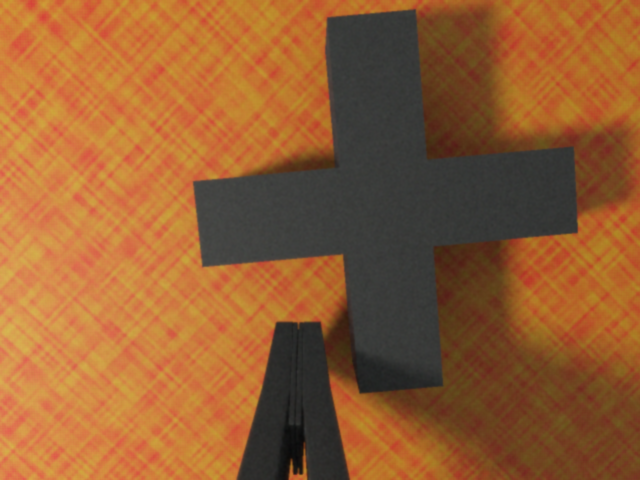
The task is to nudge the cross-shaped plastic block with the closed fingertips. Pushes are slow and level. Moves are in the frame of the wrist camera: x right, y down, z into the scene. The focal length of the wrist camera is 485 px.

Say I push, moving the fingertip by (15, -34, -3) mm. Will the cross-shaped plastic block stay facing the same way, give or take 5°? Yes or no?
Yes

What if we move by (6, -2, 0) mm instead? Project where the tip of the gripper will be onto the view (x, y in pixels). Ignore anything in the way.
(320, 344)

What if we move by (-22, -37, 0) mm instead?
(217, 209)

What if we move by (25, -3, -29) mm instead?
(413, 365)

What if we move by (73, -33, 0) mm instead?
(574, 227)
